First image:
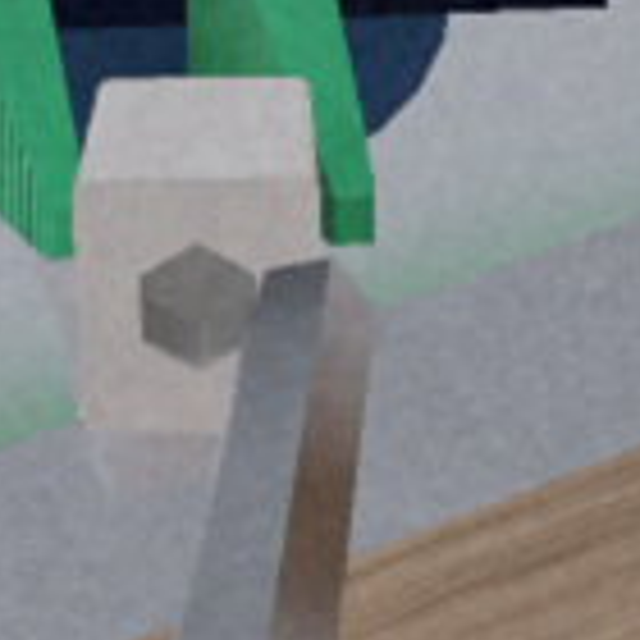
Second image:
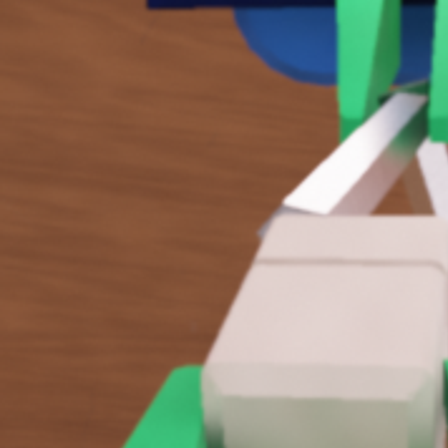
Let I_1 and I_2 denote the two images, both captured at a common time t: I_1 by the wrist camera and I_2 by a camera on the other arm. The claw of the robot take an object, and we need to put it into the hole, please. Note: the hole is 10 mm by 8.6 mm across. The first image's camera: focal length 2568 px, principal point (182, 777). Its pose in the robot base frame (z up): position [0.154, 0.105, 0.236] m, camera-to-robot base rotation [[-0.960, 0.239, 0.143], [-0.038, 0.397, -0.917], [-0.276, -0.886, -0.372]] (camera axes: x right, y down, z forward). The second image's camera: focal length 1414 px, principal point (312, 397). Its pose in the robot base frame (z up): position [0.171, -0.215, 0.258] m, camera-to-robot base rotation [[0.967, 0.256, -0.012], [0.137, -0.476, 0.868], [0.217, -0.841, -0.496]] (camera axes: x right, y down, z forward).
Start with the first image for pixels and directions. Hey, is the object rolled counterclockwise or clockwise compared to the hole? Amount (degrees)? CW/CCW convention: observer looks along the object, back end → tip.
18° clockwise
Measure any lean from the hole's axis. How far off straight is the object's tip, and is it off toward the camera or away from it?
5°, toward the camera
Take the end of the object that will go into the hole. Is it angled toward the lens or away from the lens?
Toward the lens
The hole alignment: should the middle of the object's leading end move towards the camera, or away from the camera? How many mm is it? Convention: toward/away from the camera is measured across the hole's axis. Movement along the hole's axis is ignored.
3 mm away
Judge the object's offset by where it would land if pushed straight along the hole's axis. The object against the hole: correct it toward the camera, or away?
away
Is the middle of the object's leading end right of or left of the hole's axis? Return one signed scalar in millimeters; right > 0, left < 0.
8
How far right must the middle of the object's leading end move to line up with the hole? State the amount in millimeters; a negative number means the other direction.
-8
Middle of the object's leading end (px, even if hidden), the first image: (310, 315)
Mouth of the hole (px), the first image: (198, 308)
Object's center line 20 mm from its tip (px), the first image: (290, 430)
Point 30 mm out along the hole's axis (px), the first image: (189, 440)
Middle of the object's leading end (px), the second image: (296, 245)
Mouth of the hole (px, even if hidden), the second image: (361, 307)
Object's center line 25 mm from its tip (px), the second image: (341, 195)
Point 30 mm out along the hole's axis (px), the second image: (385, 215)
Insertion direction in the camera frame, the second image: [-0.12, 0.43, -0.89]
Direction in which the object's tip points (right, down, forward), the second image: [-0.21, 0.35, -0.91]
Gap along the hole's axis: 11 mm
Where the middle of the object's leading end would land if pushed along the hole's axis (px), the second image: (281, 281)
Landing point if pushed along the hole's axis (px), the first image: (307, 271)
